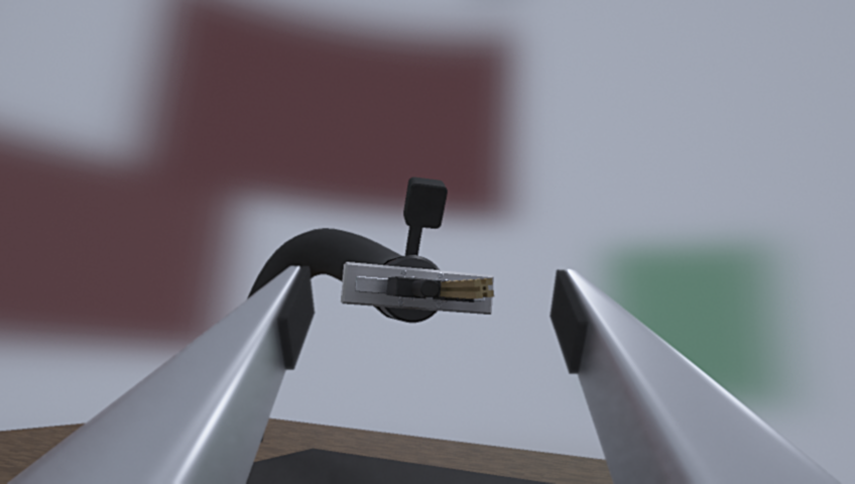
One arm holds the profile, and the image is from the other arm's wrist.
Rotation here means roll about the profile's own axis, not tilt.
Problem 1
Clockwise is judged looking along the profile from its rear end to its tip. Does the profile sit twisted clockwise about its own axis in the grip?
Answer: yes
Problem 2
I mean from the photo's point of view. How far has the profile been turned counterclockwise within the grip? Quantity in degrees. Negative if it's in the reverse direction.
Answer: 11
